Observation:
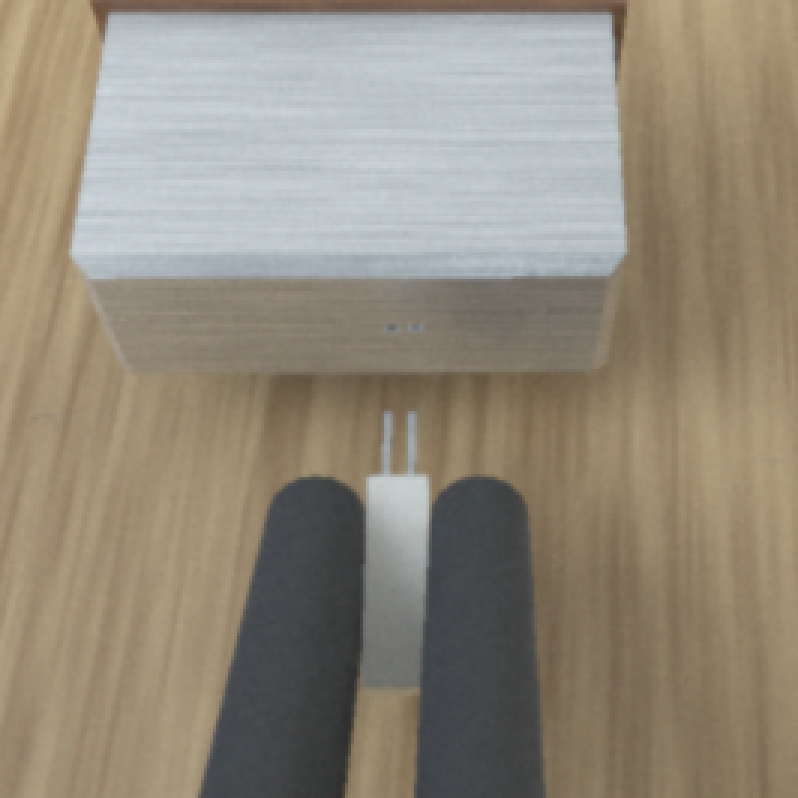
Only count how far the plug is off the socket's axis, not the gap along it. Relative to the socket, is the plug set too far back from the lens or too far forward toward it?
Too far back from the lens, 6.0 mm.

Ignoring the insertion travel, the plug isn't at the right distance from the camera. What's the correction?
Bring it closer to the camera.
